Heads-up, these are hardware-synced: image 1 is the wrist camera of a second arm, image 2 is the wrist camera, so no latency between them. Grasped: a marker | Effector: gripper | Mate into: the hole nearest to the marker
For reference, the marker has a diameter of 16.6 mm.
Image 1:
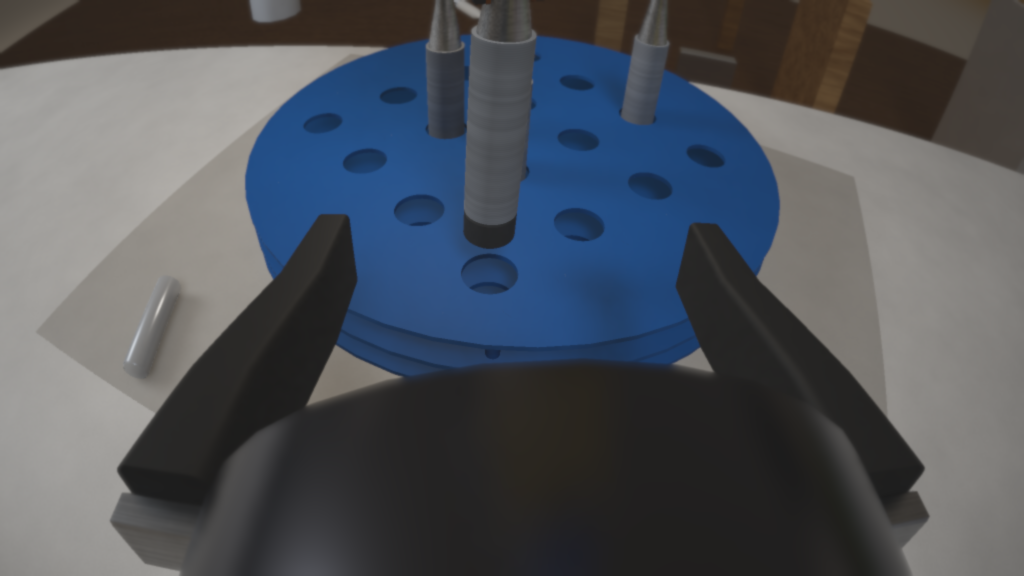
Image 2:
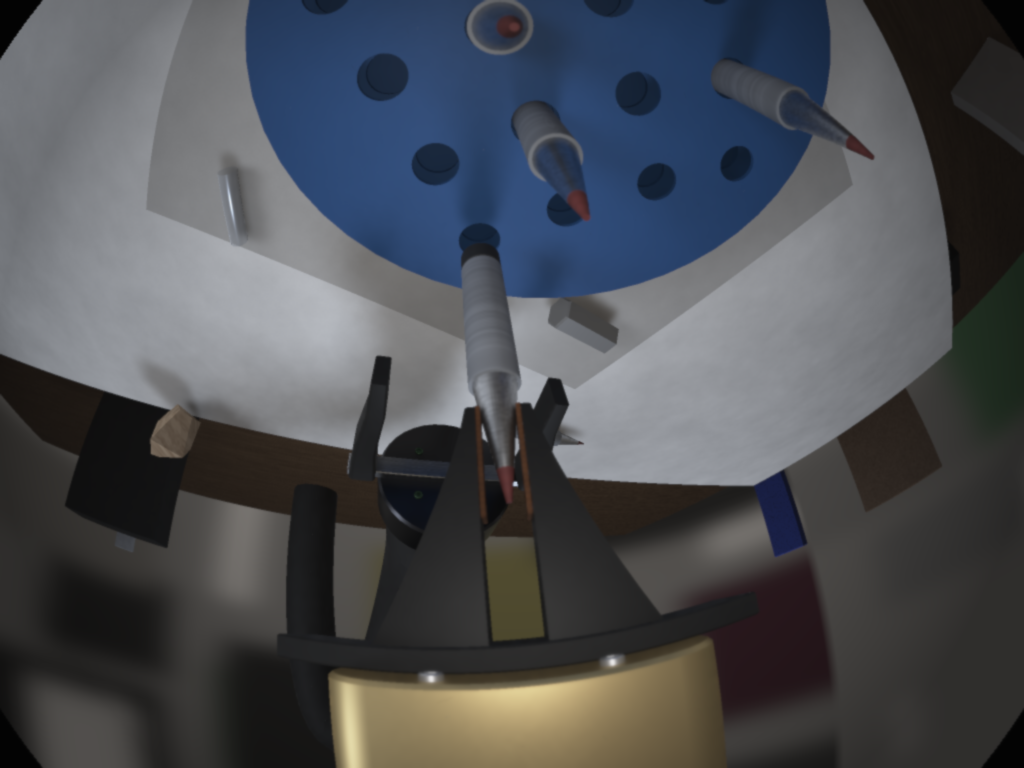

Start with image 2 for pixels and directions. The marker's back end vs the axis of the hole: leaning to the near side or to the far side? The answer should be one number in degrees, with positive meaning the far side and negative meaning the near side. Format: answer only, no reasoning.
0
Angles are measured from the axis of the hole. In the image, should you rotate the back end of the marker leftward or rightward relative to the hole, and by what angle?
Leftward, 2°
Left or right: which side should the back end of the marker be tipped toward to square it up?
Left
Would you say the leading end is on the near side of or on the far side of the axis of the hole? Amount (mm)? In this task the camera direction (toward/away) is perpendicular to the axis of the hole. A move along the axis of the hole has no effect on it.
Near side, 1.8 mm
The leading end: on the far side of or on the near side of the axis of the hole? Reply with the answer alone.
Near side
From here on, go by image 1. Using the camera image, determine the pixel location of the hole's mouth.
[489, 273]
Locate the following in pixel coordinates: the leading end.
[488, 233]
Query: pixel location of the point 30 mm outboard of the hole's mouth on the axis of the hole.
[491, 203]
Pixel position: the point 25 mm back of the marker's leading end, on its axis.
[493, 169]
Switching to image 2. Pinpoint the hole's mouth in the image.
[479, 240]
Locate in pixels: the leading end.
[480, 257]
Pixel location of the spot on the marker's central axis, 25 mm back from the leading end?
[484, 294]
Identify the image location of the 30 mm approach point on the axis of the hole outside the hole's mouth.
[481, 280]
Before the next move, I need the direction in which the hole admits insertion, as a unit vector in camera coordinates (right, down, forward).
[-0.09, -0.81, 0.58]
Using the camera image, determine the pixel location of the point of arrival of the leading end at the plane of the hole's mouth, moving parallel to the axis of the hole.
[479, 237]
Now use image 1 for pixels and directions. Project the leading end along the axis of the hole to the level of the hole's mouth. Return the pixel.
[487, 269]
